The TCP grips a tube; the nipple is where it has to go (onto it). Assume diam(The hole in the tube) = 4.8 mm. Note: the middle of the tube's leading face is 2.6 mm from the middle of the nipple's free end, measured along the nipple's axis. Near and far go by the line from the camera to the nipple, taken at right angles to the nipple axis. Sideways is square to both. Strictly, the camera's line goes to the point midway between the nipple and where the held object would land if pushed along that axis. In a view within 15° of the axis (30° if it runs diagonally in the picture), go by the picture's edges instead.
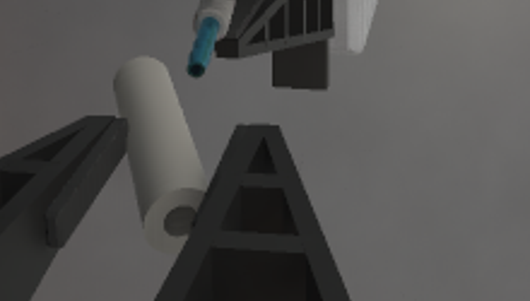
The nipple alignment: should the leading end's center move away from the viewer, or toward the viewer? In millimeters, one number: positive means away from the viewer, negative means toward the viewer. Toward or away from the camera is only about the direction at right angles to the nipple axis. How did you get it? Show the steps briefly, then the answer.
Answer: Leading end at (141, 81), nipple at (195, 69)
Gap along the axis ≈ 2.6 mm
Pushed straight on, it lands at (144, 74)
Its miss has a component of 22.1 px away from the viewer
Scale that way ≈ 4.89 px/mm
Offset = 22.1 / 4.89 = 4.5 mm
Answer: -4.5
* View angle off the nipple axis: 28 degrees
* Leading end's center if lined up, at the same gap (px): (193, 76)
